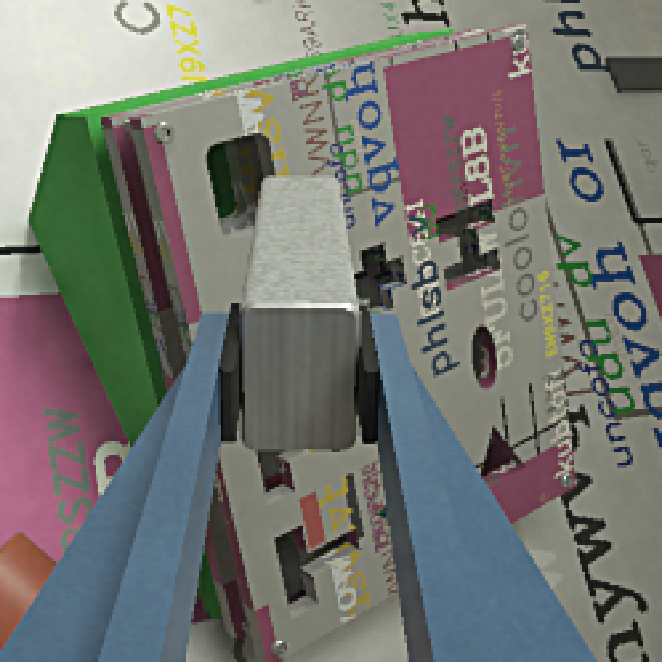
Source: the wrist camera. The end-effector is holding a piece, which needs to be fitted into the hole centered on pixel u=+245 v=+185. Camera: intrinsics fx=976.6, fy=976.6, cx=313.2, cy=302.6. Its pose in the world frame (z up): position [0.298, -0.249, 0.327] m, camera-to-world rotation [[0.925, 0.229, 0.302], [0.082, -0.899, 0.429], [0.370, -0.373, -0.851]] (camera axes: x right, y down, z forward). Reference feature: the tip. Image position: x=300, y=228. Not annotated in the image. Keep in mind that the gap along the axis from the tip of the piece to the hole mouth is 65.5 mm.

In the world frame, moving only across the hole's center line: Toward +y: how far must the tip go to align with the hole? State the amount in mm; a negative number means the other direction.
13.0
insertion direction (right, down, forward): [-0.55, -0.16, 0.82]
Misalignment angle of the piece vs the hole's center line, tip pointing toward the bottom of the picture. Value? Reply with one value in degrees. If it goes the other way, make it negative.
-14.7
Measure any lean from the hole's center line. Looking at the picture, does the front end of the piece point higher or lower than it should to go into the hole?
higher
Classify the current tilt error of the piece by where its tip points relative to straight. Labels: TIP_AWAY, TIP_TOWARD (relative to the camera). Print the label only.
TIP_AWAY
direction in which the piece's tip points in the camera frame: [-0.01, -0.35, 0.94]
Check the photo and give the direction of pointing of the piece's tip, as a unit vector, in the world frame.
[0.19, 0.71, -0.67]
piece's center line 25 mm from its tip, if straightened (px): x=366, y=240
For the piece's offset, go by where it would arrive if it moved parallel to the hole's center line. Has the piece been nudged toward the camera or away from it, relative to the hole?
Toward it
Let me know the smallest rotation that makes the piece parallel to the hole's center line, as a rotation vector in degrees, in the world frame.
[-18, 22, 18]
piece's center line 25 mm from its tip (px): x=299, y=262
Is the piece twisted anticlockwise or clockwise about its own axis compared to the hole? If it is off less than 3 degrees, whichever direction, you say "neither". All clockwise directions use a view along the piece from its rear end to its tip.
clockwise
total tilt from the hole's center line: 34.1 degrees
